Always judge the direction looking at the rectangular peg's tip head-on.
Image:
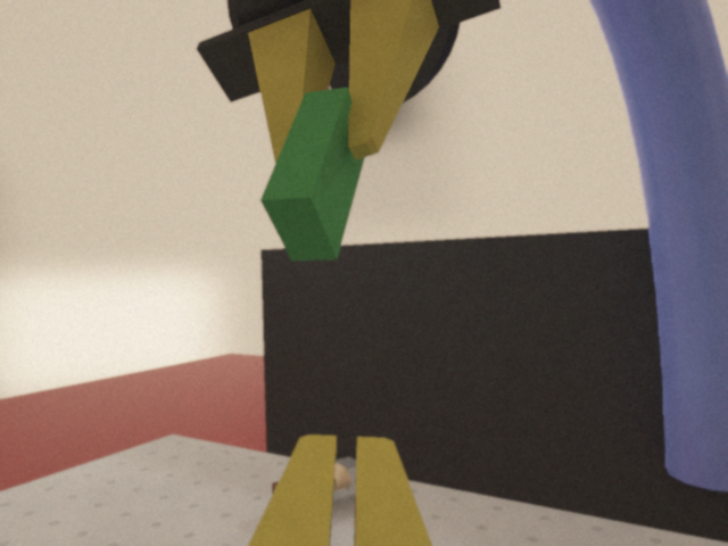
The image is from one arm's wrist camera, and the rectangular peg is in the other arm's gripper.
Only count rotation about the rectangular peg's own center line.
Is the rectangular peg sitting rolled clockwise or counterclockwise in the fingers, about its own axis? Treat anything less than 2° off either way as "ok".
Clockwise
